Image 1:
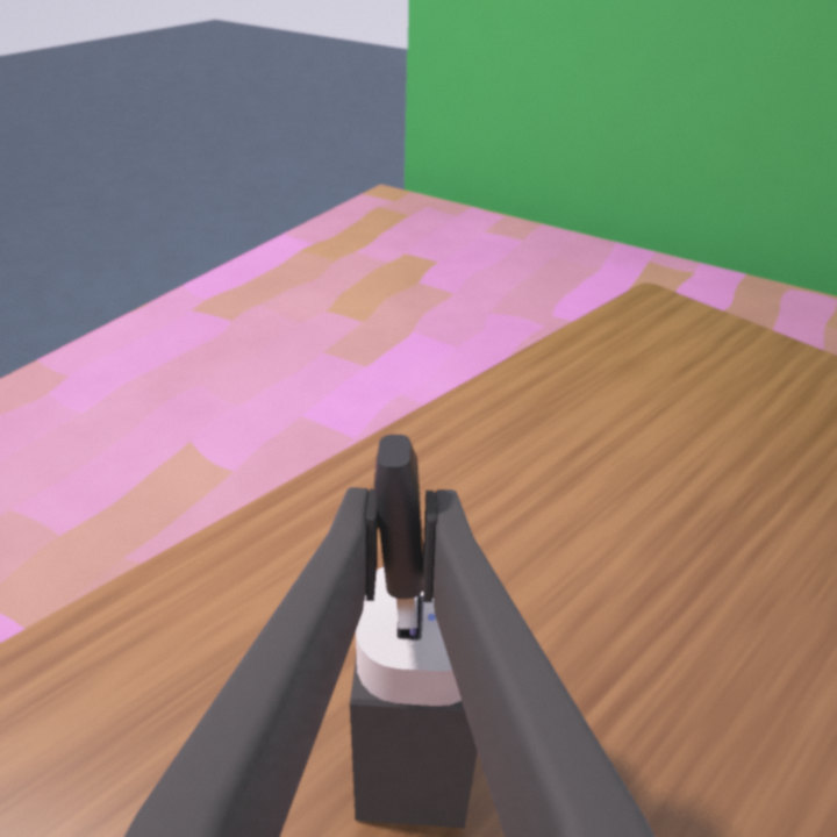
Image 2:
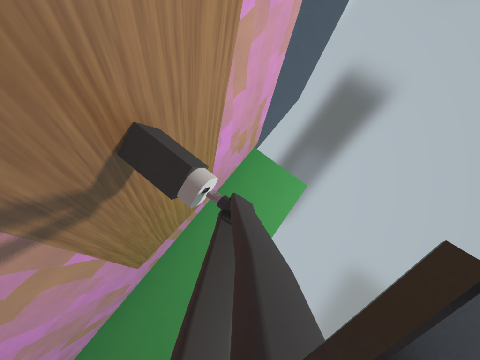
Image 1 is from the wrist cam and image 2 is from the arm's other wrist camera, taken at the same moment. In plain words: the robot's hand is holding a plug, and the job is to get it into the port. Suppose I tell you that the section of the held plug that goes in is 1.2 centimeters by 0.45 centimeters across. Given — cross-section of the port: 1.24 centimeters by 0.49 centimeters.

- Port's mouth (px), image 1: (410,616)
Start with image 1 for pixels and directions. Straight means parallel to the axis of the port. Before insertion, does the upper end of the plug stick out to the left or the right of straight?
left
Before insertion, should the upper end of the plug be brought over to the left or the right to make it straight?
right
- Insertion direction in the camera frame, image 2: [-0.79, -0.60, 0.13]
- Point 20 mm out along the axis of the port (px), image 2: (223,204)
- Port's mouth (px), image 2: (205,190)
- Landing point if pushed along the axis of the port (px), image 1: (407,618)
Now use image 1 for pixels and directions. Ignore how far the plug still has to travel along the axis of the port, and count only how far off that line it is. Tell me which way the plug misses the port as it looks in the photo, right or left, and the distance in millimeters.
Left, 1 millimeter
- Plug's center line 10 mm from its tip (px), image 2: (219,199)
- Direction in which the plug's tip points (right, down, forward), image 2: [-0.83, -0.54, 0.15]
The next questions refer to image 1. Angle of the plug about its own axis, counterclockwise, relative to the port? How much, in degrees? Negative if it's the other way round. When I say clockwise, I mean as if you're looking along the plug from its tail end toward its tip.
3.1
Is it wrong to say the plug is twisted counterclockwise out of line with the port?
No
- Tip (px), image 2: (209,192)
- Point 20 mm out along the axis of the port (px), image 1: (412,562)
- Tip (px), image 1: (408,608)
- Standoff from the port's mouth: 4 mm
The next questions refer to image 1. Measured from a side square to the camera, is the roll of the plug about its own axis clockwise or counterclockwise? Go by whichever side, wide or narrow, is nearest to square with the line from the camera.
Clockwise
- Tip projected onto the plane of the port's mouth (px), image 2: (206,189)
